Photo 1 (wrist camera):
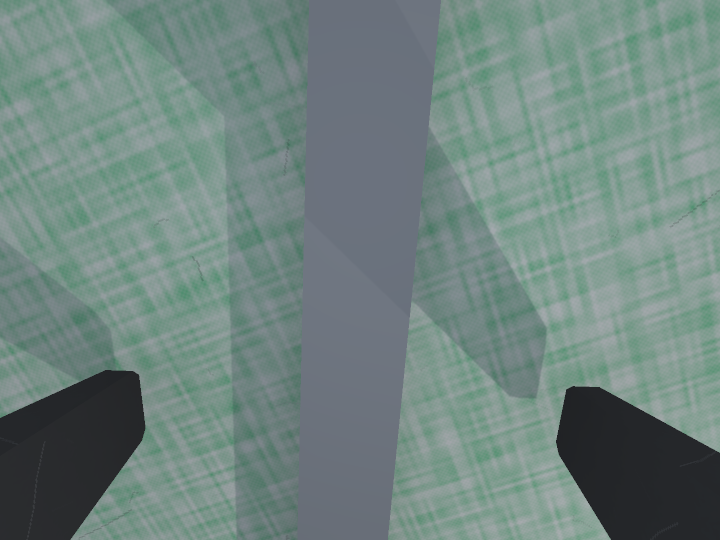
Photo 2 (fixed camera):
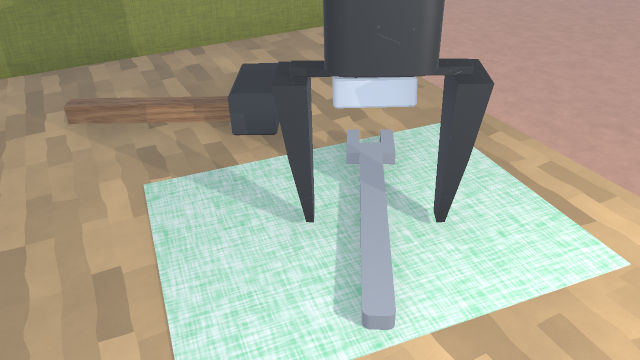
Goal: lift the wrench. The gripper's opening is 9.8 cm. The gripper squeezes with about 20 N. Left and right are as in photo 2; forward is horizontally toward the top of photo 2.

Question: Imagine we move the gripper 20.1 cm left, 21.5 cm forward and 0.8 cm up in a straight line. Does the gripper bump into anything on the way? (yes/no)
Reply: yes
